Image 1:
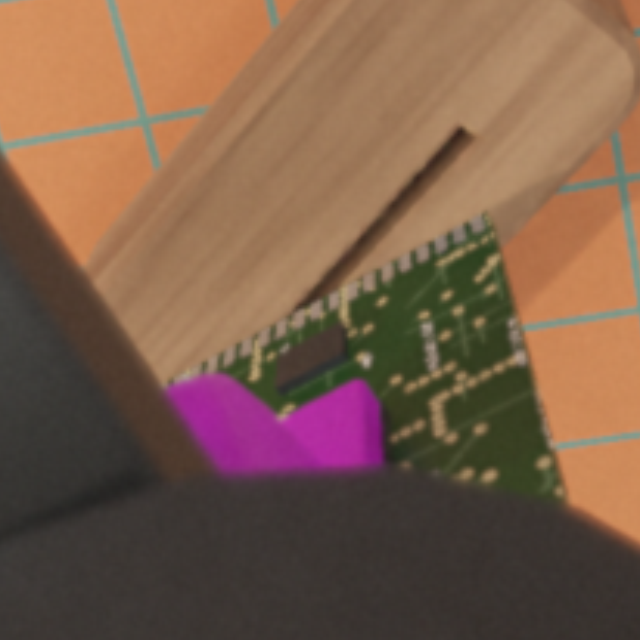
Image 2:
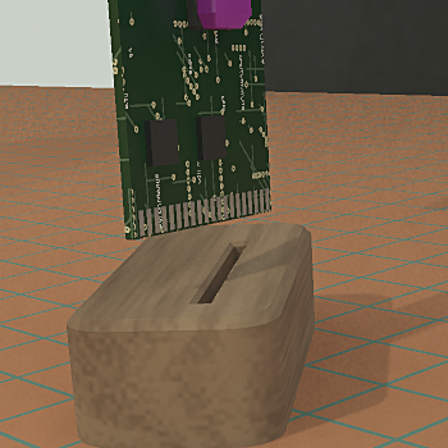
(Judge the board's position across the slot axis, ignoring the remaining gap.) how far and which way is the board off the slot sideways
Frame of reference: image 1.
3 mm left
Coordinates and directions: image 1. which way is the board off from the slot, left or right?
left
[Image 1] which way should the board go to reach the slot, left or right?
right
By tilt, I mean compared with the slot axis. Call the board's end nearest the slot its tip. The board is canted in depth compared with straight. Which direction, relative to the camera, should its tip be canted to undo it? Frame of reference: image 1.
Toward the camera
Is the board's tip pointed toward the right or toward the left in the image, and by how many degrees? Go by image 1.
Toward the left, 2°
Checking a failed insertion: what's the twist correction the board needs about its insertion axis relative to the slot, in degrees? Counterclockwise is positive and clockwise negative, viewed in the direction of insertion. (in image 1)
22°
